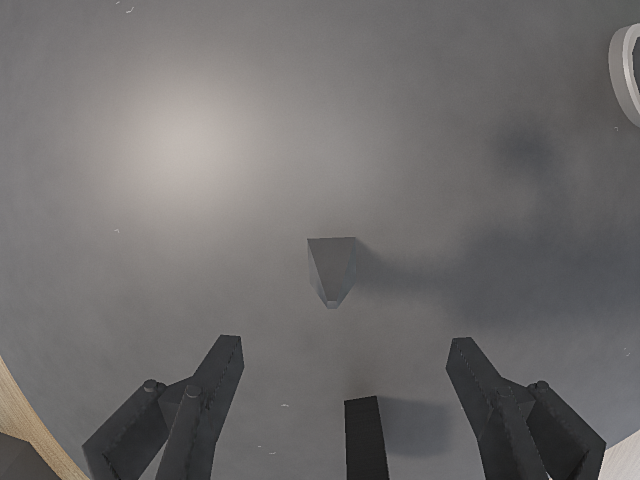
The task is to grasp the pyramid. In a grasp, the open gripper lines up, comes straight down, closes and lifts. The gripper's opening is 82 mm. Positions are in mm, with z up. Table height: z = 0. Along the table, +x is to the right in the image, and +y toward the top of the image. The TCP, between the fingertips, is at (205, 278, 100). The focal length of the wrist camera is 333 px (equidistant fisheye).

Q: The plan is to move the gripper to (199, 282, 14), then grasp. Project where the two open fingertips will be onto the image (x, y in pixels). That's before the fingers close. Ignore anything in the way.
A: (265, 266) and (397, 268)

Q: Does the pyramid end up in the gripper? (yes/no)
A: yes
